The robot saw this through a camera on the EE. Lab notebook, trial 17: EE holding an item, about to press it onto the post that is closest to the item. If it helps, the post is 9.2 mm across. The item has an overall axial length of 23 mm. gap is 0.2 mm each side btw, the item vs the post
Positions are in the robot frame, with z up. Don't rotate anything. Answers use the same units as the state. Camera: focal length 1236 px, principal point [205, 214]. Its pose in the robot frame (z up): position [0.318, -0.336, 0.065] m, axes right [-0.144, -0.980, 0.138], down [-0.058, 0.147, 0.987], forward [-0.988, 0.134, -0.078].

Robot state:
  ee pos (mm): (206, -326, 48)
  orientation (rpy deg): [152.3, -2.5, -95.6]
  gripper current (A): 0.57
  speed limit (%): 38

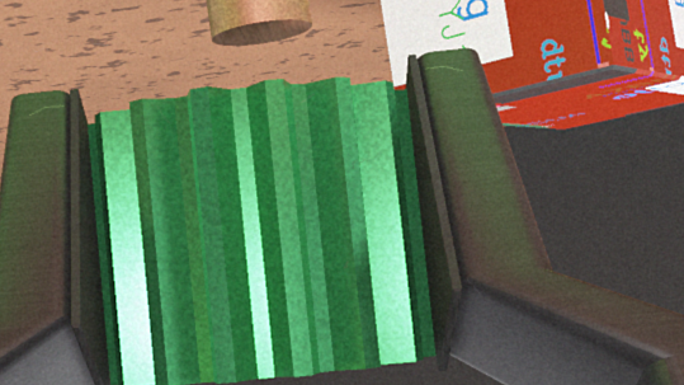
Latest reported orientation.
[152.3, -2.5, -95.6]
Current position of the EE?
(206, -326, 48)
